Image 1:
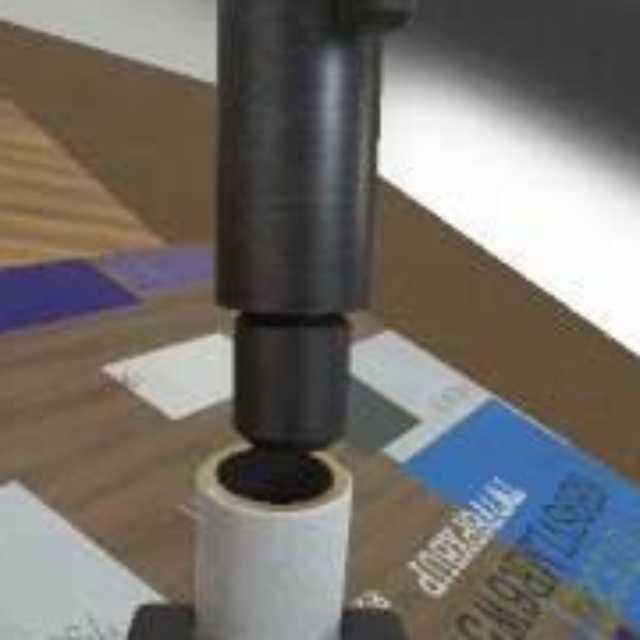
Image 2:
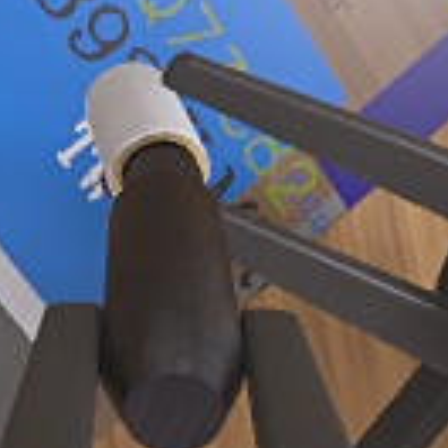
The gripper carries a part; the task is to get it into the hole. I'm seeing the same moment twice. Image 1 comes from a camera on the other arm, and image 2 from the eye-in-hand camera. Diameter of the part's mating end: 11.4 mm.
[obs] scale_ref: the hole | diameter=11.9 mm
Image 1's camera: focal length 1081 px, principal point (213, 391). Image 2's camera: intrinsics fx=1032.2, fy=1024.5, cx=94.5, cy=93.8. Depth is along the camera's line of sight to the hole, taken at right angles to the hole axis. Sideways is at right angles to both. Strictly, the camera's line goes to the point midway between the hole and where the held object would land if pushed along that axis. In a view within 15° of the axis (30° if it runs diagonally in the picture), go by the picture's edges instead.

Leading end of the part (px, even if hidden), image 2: (163, 176)
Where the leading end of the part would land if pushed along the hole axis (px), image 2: (159, 166)
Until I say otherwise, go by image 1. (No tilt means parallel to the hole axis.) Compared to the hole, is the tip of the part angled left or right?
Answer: Right.
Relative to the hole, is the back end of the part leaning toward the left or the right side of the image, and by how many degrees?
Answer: Toward the left side, 2 degrees
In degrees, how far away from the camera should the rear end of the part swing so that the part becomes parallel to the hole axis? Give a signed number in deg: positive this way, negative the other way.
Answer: -12
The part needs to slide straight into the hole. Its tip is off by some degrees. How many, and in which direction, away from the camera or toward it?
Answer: 12 degrees, toward the camera.
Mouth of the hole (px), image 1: (275, 474)
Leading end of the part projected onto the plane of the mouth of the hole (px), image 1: (287, 471)
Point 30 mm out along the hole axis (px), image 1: (291, 176)
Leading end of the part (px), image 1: (289, 443)
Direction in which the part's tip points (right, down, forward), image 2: [0.04, -0.36, 0.93]
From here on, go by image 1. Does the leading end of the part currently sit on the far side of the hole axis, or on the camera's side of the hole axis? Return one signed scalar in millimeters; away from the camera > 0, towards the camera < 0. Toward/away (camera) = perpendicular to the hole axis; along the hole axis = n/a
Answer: 0.9
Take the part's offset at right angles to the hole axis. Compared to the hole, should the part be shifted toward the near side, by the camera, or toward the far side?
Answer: Toward the near side, 0.9 mm.
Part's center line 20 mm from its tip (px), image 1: (294, 241)
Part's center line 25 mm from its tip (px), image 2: (167, 264)
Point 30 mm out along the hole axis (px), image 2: (210, 297)
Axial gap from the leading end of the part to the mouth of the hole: 3.1 mm
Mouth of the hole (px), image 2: (159, 174)
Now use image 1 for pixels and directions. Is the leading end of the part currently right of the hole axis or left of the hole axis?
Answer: Right
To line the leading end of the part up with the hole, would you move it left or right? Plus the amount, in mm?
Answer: 1.3 mm left
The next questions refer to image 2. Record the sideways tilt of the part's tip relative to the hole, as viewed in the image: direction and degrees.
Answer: Right, 9°
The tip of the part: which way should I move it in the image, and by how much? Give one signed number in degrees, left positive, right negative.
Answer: 9°
